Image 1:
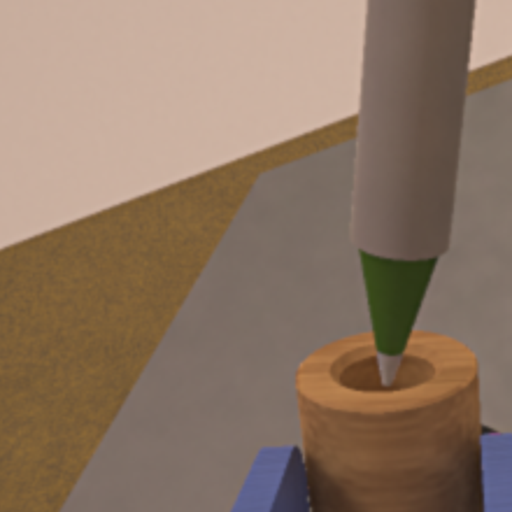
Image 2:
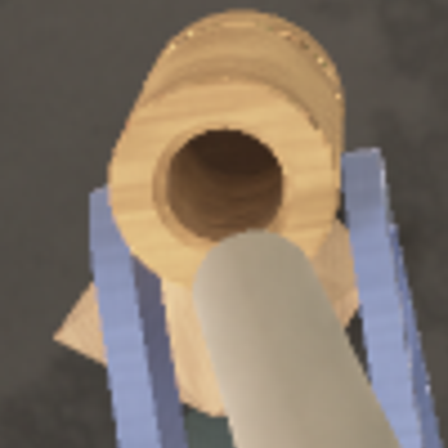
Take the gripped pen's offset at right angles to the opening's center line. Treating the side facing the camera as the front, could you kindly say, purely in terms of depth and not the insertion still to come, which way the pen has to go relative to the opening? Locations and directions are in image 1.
Toward the back
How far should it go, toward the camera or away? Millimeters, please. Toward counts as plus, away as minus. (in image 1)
-5.0 mm
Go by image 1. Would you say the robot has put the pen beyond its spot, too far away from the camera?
No
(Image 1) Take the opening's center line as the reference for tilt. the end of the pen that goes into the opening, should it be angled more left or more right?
right
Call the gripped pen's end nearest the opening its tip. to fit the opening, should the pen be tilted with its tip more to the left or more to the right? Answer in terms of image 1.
right
